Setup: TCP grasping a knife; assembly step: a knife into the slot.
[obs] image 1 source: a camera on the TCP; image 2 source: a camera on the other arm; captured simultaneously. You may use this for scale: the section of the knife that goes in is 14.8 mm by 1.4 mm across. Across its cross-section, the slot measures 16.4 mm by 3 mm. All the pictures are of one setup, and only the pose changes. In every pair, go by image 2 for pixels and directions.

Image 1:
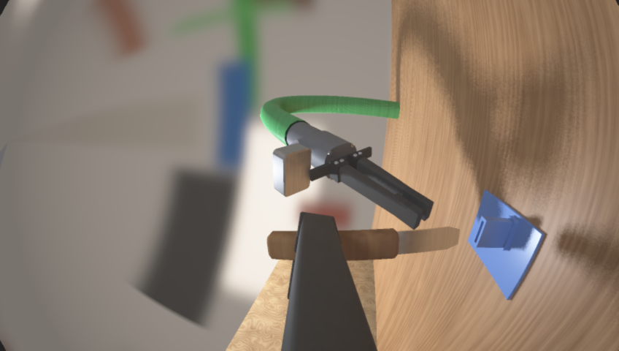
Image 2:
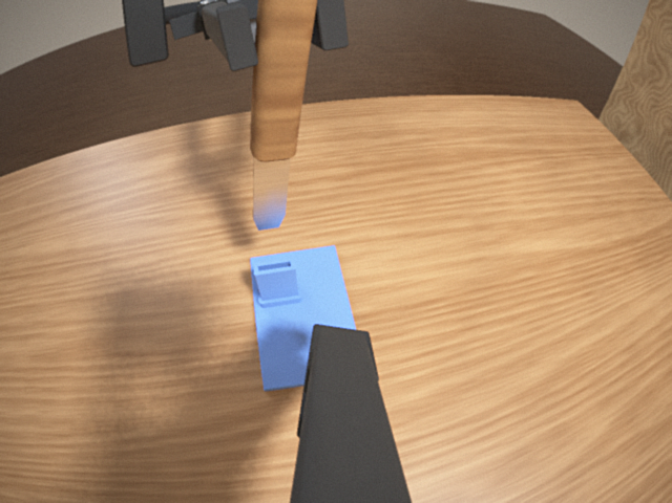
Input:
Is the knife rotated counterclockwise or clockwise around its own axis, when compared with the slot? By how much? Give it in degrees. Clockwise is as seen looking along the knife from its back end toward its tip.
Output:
9° counterclockwise

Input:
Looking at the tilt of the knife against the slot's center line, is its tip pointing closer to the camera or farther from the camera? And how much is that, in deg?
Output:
3° closer

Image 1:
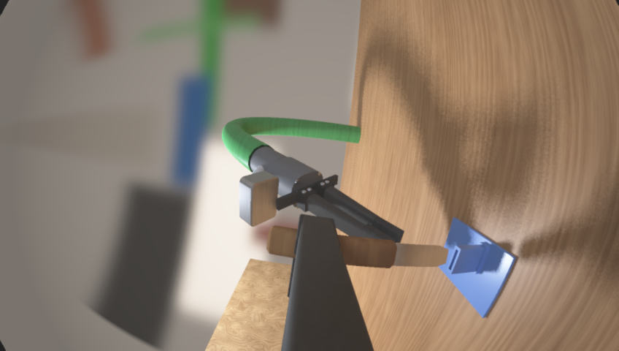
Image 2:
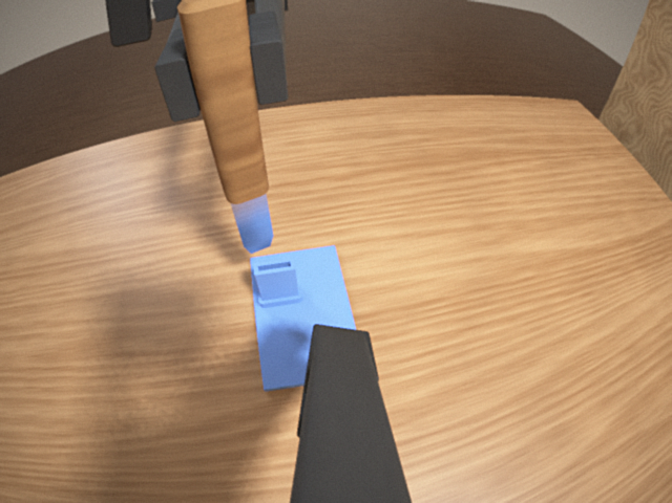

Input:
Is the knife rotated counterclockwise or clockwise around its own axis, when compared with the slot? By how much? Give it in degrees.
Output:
15° counterclockwise

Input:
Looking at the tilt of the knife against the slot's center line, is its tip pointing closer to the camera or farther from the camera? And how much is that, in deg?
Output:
4° farther

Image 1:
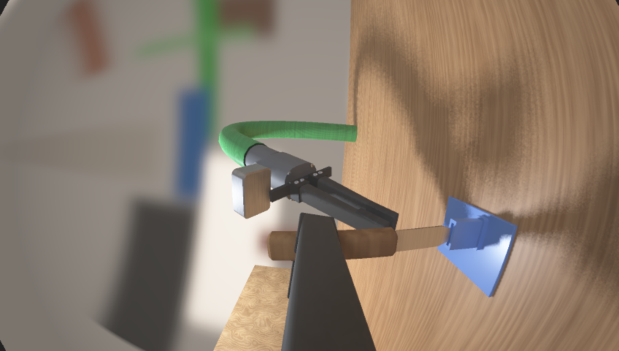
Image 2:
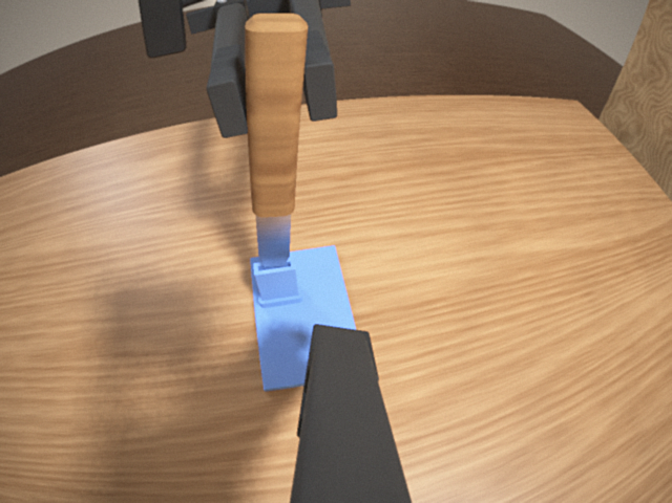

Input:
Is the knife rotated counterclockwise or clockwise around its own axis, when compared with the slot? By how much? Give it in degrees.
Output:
2° clockwise
